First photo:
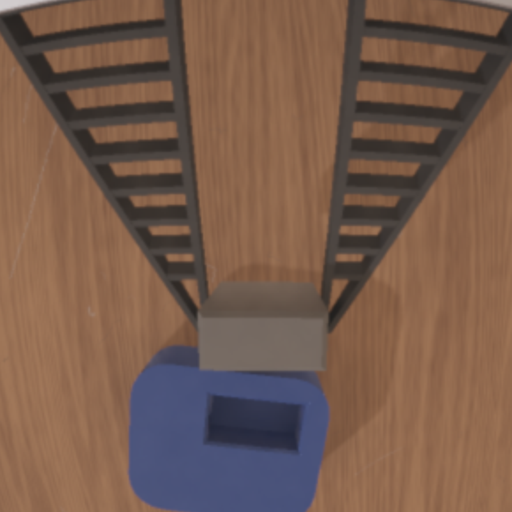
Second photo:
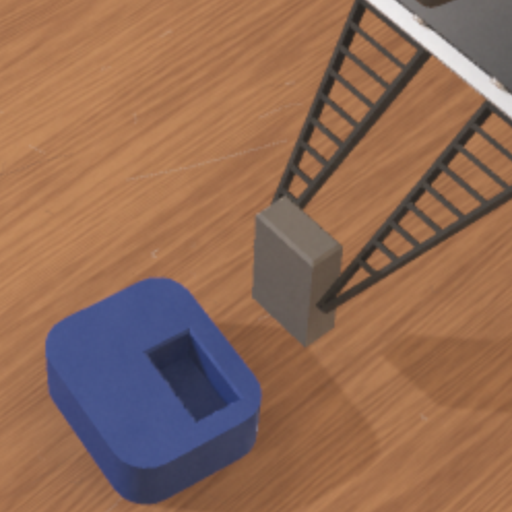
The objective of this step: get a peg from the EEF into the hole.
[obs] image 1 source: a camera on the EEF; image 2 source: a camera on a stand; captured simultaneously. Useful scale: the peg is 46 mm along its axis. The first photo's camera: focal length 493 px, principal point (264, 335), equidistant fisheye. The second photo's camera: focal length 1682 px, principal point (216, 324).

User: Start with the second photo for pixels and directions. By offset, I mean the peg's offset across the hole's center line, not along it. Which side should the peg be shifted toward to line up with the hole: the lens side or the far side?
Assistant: the lens side
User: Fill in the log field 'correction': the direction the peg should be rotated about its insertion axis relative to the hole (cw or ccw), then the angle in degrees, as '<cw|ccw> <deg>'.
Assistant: cw 7
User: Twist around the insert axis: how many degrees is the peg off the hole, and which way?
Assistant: 7°, counterclockwise
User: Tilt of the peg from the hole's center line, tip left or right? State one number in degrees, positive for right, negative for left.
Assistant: 2
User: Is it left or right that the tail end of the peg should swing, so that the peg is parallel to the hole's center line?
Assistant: right
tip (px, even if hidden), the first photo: (266, 302)
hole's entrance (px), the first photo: (255, 424)
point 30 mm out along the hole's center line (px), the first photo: (254, 469)
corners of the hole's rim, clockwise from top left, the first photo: (210, 395), (305, 406), (298, 452), (206, 442)
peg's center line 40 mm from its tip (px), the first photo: (263, 335)
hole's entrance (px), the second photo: (193, 374)
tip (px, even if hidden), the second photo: (292, 314)
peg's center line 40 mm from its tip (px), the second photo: (298, 240)
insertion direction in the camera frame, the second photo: [-0.04, 0.56, 0.82]
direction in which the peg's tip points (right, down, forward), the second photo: [-0.01, 0.58, 0.82]
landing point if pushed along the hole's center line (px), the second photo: (292, 318)
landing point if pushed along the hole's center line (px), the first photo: (266, 301)
